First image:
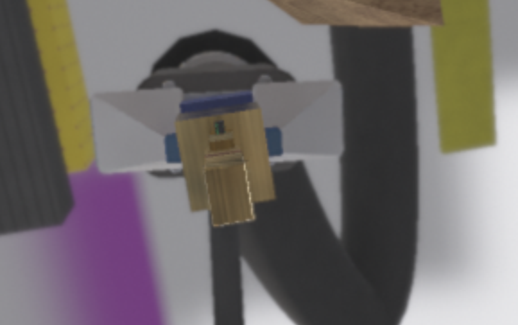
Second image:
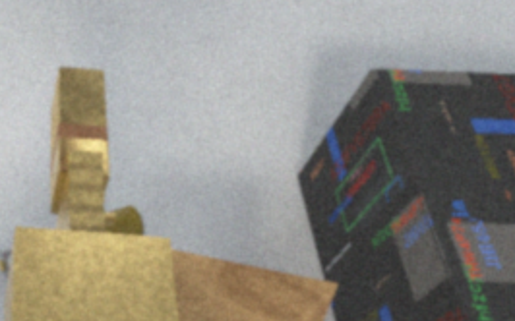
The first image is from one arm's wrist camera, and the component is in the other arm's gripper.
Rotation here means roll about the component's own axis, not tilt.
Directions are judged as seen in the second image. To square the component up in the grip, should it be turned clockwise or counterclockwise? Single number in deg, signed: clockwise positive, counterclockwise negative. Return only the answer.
-6
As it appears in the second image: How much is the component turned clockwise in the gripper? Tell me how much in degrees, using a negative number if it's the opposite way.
6
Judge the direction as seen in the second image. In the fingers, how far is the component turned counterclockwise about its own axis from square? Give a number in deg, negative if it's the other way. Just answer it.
-6
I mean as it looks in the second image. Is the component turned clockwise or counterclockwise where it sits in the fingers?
Clockwise
